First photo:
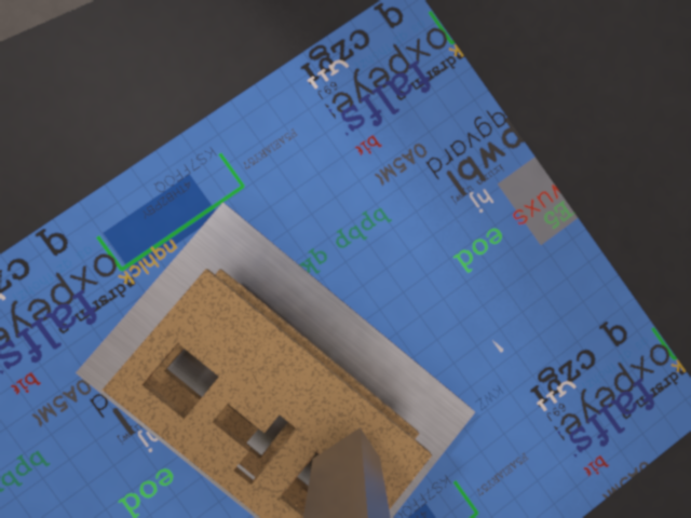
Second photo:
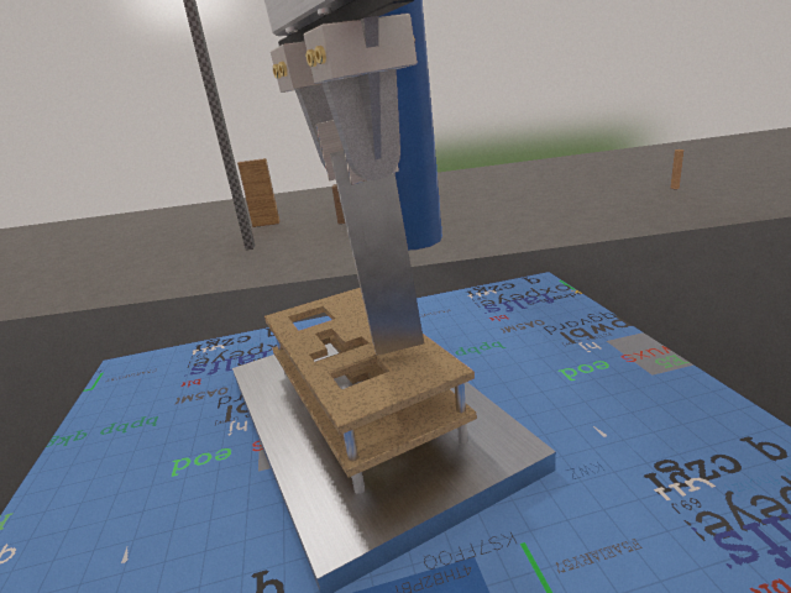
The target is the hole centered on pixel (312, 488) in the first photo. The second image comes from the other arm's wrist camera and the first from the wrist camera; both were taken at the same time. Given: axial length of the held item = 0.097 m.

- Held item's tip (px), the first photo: (346, 458)
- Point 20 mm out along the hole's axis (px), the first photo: (311, 516)
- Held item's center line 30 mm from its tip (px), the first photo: (346, 500)
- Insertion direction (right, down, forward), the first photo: [-0.06, 0.03, 1.00]
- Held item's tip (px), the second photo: (397, 342)
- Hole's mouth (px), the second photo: (359, 371)
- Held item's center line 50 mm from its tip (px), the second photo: (379, 251)
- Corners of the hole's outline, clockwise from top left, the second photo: (329, 372), (375, 355), (390, 369), (341, 388)
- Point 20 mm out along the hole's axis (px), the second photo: (353, 336)
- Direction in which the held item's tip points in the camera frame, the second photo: [0.18, 0.90, 0.40]
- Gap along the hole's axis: 8.4 mm
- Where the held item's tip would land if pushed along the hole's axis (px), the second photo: (399, 356)
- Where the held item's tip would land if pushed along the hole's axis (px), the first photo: (345, 449)
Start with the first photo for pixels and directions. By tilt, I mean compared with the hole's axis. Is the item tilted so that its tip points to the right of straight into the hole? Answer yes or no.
yes
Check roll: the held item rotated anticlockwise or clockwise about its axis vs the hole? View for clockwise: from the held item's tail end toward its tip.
Clockwise
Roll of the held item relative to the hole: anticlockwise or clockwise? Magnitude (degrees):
Clockwise, 17 degrees
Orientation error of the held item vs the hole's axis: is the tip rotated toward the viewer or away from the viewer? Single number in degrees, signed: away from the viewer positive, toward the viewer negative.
-1
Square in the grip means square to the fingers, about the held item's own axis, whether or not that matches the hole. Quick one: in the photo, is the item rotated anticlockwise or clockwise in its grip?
It's rotated clockwise in its grip.
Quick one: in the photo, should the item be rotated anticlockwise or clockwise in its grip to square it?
It should be rotated anticlockwise in its grip.
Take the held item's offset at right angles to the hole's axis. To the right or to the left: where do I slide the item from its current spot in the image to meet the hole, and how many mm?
To the left, 15.3 mm
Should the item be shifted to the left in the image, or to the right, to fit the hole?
It should be shifted to the left.
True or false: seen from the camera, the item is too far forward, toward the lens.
True
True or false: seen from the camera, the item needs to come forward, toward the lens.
False
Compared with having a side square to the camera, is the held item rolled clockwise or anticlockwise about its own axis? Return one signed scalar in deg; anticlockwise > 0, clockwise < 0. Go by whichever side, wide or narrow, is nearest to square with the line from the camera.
+33
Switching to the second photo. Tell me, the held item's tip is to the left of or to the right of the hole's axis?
Right
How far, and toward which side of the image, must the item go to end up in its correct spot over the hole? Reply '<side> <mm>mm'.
left 21.3mm
